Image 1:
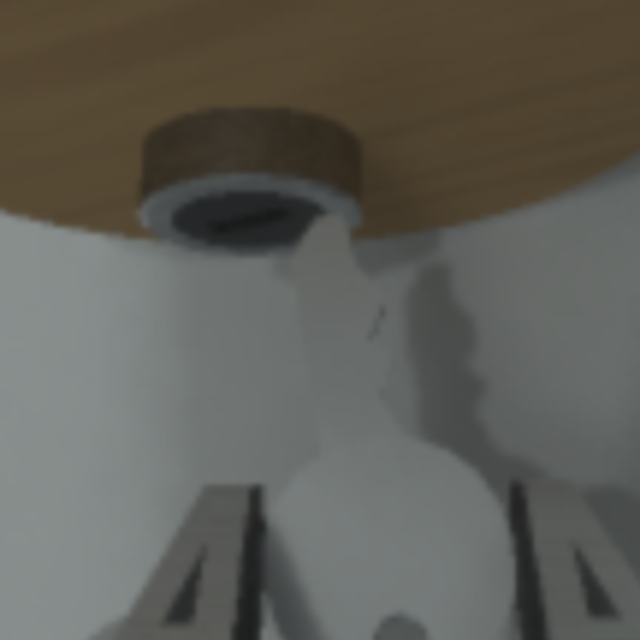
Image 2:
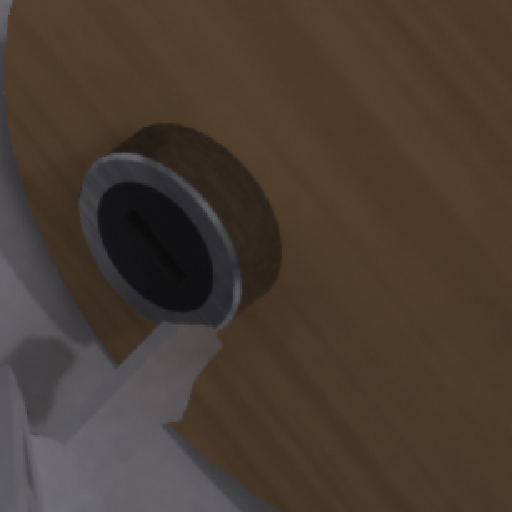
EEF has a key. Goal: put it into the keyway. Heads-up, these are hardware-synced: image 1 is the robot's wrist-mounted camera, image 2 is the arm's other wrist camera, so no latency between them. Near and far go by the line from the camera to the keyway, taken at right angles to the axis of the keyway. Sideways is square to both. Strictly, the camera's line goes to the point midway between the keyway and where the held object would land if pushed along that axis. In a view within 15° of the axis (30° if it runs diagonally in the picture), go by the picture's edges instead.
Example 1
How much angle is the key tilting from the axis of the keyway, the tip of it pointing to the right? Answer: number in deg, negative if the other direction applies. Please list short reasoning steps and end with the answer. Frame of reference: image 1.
Tip at [330, 220]
30 mm back along its center line: [394, 602]
If it were straight, that would be at [336, 606]
The difference has a component of 57.8 px to the right
At about 13.55 px/mm, that's 57.8 / 13.55 = 4.3 mm
Its back end leans asin(4.3 / 30) = 8° that way, so its tip points to the left
Answer: -8
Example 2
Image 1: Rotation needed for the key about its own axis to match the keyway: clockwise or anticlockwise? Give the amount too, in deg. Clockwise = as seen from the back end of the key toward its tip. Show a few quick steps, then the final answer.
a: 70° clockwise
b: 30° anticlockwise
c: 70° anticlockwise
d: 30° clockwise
Across its tip, its midline runs from [316, 222] to [344, 218]
Matched to the keyway, that would run from [319, 224] to [342, 216]
So it's rolled about 30° clockwise
Answer: b
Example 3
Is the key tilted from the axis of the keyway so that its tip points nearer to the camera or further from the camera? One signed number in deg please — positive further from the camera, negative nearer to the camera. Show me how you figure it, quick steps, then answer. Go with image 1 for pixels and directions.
If it were straight, the key would be seen about 70° from end-on
It's seen about 71° from end-on
Its back end leans 71 - 70 = 1° further from the camera, so its tip points nearer to the camera
Answer: -1
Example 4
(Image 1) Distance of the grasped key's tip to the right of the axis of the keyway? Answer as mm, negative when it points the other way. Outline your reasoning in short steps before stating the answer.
Tip at [330, 220], keyway at [250, 220]
Gap along the axis ≈ 2.3 mm
Pushed straight in, it lands at [330, 192]
Its miss has a component of 79.3 px to the right
Scale that way ≈ 12.1 px/mm
Offset = 79.3 / 12.1 = 6.6 mm
Answer: 6.6
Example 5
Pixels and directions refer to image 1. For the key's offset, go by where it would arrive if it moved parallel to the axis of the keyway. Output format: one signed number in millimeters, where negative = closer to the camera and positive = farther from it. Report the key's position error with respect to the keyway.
-6.2
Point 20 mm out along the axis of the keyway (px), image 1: [250, 458]
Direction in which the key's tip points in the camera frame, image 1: [-0.15, -0.90, 0.40]
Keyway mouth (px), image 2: [154, 247]
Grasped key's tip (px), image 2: [208, 334]
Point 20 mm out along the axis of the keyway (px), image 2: [1, 364]
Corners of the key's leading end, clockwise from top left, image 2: [194, 322], [213, 326], [222, 345], [204, 342]
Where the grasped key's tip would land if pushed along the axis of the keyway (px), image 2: [225, 320]
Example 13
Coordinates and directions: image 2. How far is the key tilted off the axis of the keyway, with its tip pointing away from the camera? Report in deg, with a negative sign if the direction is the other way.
-5
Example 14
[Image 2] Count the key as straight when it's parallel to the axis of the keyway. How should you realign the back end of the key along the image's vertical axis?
Tilt it up
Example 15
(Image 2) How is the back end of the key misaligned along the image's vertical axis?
Tilted down
